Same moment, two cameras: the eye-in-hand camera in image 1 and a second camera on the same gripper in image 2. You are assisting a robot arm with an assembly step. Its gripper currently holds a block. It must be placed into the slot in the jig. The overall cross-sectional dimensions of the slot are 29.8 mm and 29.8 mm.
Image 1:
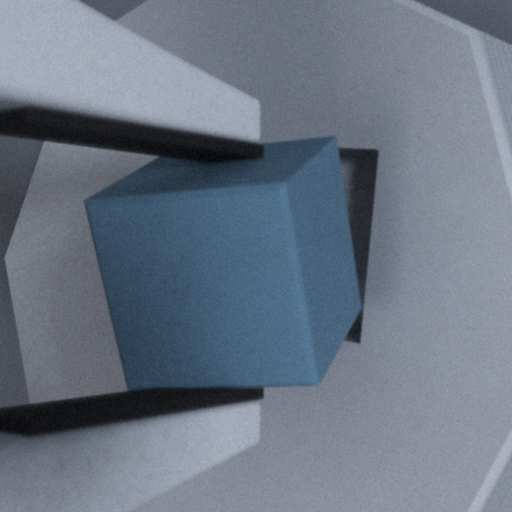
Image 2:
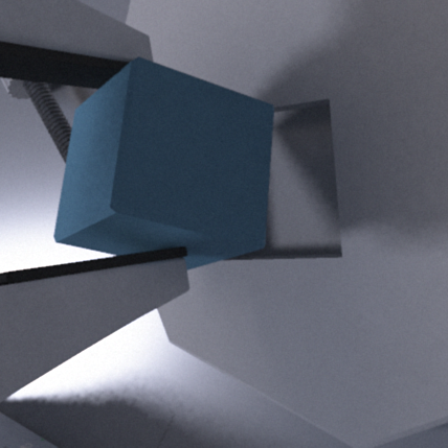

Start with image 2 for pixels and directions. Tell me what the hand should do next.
Swing the block's back end 16° toward the bottom of the picture and 25° to the near side, pivoting on its leading end. Turn it 7° clockwise, as seen from its back end. Move the block 1.4 mm toward the top of the picture and 2.1 mm to the near side. Then guide it straight in.
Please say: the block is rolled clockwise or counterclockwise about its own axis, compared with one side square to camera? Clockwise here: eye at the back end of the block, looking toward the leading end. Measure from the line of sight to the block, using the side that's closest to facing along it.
Counterclockwise
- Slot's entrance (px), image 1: [293, 238]
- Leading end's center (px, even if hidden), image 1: [265, 229]
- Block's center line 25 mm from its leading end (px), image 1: [209, 286]
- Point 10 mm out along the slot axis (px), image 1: [252, 236]
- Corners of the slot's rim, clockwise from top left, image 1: [233, 142], [378, 149], [360, 343], [218, 316]
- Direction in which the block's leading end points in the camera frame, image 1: [0.21, -0.33, 0.92]
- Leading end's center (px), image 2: [231, 192]
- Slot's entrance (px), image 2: [268, 183]
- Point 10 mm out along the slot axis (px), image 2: [239, 184]
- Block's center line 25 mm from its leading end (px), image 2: [109, 158]
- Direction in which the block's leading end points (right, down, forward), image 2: [0.84, 0.25, 0.48]
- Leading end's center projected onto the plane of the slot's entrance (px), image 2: [259, 190]
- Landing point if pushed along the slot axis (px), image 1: [304, 231]
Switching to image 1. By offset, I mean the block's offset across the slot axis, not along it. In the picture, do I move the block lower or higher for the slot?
Move it lower in the picture.
